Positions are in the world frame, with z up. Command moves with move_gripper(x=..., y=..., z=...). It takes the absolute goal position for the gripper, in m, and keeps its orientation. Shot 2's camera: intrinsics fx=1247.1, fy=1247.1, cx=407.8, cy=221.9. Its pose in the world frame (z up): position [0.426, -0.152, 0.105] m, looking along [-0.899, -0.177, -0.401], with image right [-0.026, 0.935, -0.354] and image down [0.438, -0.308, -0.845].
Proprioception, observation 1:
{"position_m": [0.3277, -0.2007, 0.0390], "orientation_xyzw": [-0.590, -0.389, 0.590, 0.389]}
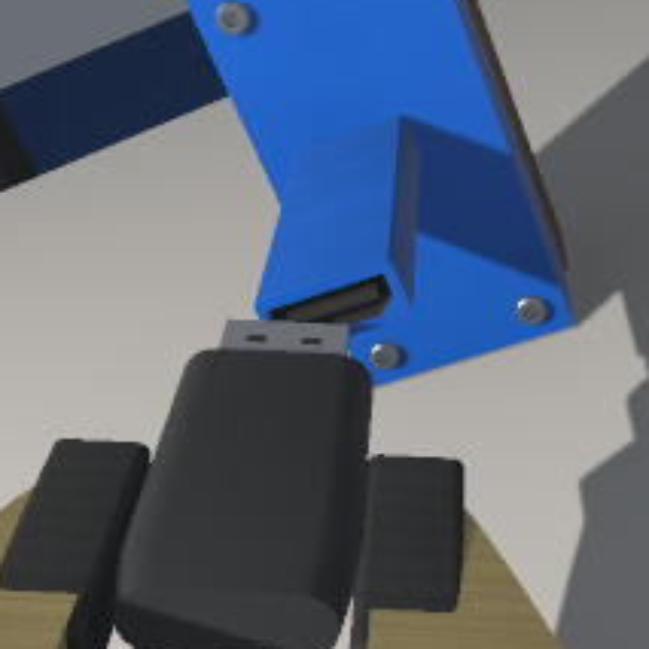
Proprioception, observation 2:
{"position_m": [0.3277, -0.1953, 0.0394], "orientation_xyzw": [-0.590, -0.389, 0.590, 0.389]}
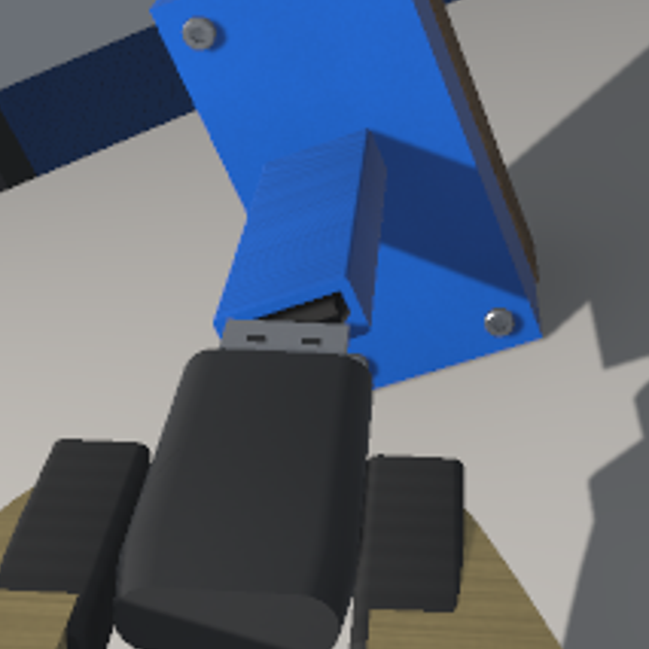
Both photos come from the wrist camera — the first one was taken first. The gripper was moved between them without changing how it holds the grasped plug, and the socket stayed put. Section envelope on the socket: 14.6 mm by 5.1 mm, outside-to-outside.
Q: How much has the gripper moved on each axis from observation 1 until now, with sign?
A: [0.0000, 0.0054, 0.0004]

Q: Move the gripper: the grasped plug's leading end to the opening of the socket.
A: move_gripper(x=0.3254, y=-0.1952, z=0.0394)

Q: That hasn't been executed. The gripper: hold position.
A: move_gripper(x=0.3277, y=-0.1953, z=0.0394)
